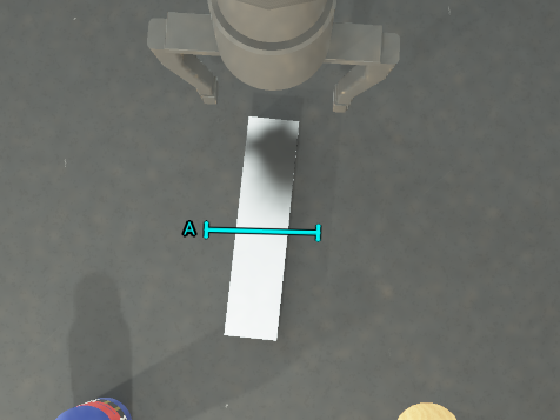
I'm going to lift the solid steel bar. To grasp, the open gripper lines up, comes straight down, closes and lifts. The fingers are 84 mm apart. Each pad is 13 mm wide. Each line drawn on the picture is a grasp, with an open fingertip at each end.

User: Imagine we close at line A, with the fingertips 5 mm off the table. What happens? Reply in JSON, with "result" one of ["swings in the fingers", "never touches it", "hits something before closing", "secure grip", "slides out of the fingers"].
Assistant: {"result": "secure grip"}
